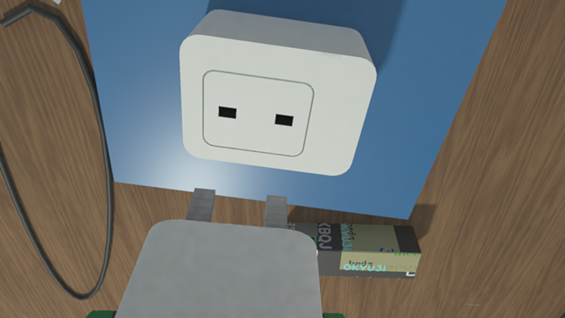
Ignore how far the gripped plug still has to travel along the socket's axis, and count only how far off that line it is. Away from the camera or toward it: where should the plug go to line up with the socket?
Toward it
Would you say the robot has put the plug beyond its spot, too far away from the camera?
Yes
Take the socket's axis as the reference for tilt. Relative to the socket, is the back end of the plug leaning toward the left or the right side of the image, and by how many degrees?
Toward the right side, 3 degrees
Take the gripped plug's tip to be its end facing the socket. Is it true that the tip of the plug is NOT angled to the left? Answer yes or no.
no
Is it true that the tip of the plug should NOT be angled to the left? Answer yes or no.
yes
